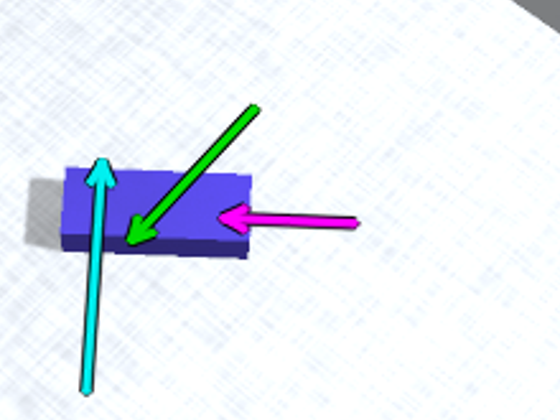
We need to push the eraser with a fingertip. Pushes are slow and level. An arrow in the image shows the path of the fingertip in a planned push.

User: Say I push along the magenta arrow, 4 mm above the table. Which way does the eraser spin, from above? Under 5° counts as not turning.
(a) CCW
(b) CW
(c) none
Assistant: c
